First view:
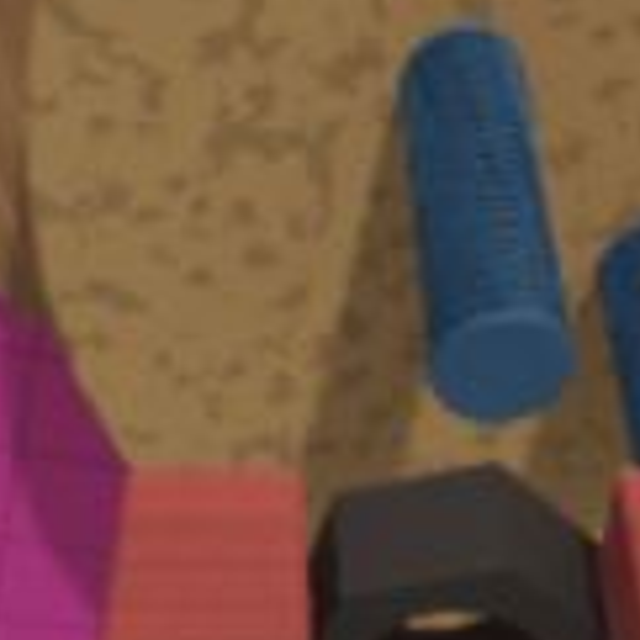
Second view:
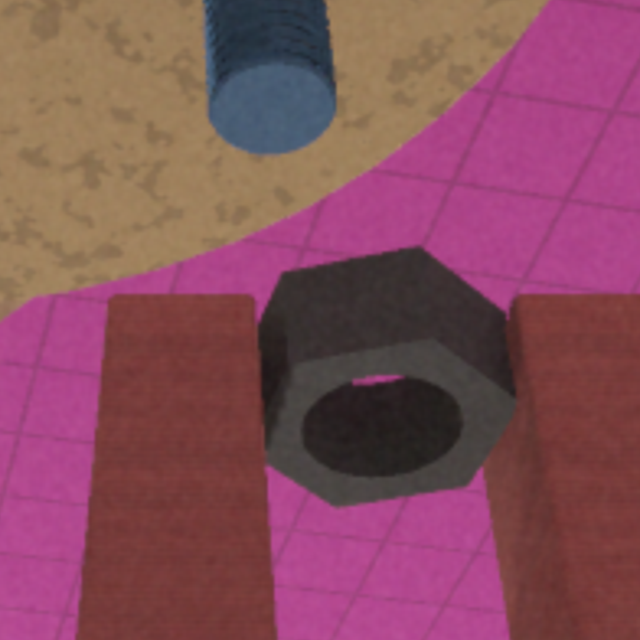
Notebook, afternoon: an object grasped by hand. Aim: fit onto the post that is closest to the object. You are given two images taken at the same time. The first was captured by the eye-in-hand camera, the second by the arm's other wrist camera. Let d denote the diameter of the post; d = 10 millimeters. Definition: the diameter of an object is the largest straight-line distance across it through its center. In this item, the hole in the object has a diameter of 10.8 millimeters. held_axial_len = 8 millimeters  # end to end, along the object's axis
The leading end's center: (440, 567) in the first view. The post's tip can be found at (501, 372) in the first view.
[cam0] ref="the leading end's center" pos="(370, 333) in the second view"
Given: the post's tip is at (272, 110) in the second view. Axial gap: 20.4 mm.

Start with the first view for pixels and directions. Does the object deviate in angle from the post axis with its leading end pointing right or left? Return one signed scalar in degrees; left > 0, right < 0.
0

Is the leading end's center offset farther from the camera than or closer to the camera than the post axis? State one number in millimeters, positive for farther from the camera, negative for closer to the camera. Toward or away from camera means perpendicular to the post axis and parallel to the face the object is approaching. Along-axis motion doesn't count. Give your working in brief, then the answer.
The first view: leading end at (440, 567), post at (501, 372)
The second view: leading end at (370, 333), post at (272, 110)
Let g be the gap along the axis, d the offset away from the first view's camera, and s the offset to the right in the first view
s ≈ -5.2 mm
In the first view it looks 10.7 mm out along the axis: 0.66 g + 0.75 d + 0.02 s = 10.7
In the second view it looks 15.9 mm out along the axis: 0.66 g - 0.75 d + 0.06 s = 15.9
Solving: g = 20.5 mm, d = -3.6 mm
Final answer: -3.6
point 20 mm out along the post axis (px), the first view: (532, 590)
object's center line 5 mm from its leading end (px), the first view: (446, 630)
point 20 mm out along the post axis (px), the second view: (288, 305)
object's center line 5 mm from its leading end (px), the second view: (377, 388)
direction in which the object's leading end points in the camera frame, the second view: [0.00, -0.76, 0.65]
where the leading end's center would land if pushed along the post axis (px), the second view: (347, 134)
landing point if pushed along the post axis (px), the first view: (418, 344)
